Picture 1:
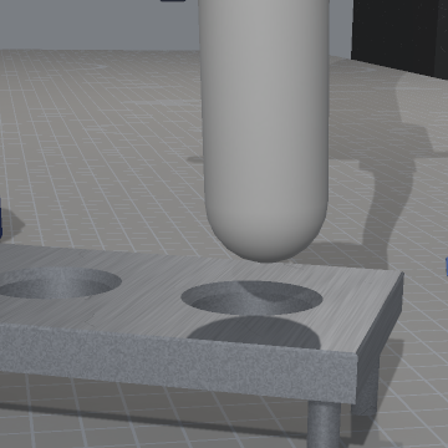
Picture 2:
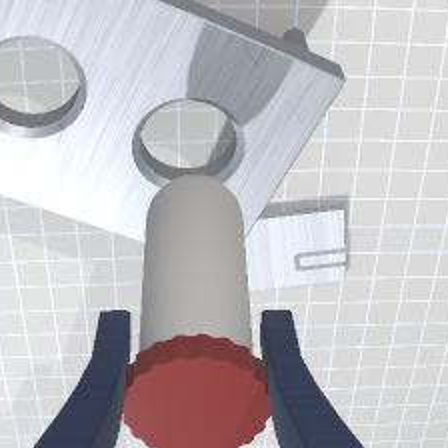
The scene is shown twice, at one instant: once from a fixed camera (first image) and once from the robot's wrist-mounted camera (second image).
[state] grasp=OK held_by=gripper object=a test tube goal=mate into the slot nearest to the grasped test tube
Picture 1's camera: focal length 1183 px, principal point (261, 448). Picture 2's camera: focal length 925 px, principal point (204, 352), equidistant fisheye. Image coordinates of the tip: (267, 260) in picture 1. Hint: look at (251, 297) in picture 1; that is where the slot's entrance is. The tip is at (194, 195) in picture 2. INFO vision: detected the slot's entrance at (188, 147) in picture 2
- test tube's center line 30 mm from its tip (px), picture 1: (264, 65)
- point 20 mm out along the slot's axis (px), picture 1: (253, 177)
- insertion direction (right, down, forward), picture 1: [-0.02, 0.93, 0.36]
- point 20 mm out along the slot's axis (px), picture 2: (192, 201)
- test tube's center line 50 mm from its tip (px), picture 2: (195, 366)
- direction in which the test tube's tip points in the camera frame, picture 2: [-0.01, -0.70, 0.71]
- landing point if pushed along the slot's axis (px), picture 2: (193, 175)
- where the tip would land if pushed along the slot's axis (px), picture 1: (266, 307)

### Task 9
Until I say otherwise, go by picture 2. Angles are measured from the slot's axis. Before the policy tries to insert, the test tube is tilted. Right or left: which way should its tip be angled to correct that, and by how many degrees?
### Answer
Left, 2 degrees

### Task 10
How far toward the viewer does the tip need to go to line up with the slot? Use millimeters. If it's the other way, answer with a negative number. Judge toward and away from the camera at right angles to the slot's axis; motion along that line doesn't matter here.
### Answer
7.2

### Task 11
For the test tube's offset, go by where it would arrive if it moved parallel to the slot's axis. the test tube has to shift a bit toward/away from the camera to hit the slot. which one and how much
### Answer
toward, 7.2 mm

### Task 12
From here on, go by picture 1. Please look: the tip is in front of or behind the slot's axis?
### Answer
in front
